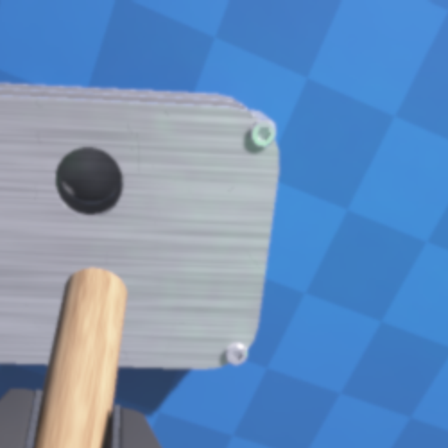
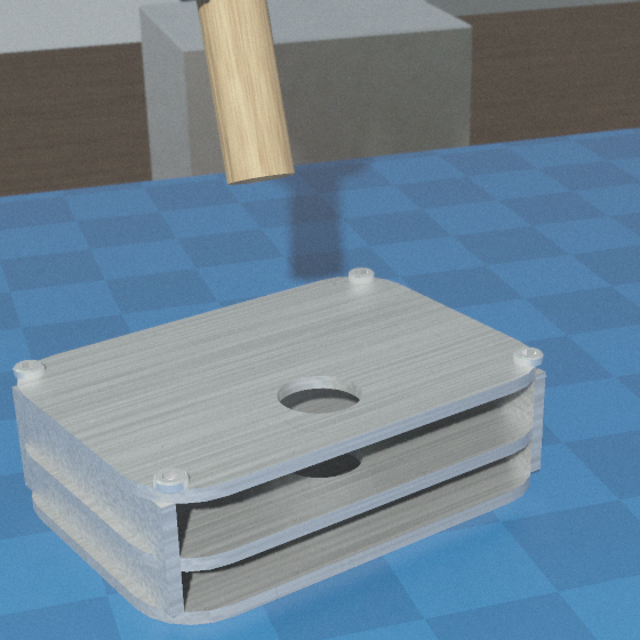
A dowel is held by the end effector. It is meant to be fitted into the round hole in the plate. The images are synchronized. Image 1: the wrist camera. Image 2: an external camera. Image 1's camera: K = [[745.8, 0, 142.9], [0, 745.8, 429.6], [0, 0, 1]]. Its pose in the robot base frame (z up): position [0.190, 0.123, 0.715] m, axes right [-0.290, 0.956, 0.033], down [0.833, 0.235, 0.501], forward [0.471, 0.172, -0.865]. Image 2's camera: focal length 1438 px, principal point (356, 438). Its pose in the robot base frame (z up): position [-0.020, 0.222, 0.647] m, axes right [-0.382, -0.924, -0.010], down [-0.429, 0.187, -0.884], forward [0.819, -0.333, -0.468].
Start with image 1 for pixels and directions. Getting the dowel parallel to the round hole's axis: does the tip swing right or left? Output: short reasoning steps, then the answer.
Tip at (95, 293)
30 mm back along its center line: (77, 396)
If it were straight, that would be at (92, 348)
The difference has a component of 17.1 px left
At about 5.29 px/mm, that's 17.1 / 5.29 = 3.2 mm
Its back end leans asin(3.2 / 30) = 6° that way, so its tip points right
=> left

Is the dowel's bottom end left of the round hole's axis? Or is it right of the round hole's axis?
right

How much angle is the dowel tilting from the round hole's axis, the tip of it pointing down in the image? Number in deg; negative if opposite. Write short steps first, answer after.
Tip at (95, 293)
30 mm back along its center line: (77, 396)
If it were straight, that would be at (92, 348)
The difference has a component of 52.8 px down in the image
At about 4.77 px/mm, that's 52.8 / 4.77 = 11.1 mm
Its back end leans asin(11.1 / 30) = 22° that way, so its tip points up in the image
=> -22

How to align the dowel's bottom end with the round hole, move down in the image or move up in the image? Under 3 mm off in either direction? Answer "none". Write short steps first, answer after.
Tip at (95, 293), round hole at (88, 183)
Gap along the axis ≈ 43.3 mm
Pushed straight in, it lands at (99, 238)
Its miss has a component of 55.1 px down in the image
Scale that way ≈ 3.83 px/mm
Offset = 55.1 / 3.83 = 14.4 mm
=> up
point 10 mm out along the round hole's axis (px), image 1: (87, 191)
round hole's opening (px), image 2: (319, 394)
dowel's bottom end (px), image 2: (261, 179)
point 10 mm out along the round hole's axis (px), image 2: (318, 350)
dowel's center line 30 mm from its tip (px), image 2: (236, 27)
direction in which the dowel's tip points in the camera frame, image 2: [0.16, 0.98, 0.12]
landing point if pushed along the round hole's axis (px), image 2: (269, 374)

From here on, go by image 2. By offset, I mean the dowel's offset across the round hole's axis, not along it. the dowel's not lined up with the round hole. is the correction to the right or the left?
to the right

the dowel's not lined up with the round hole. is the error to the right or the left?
to the left
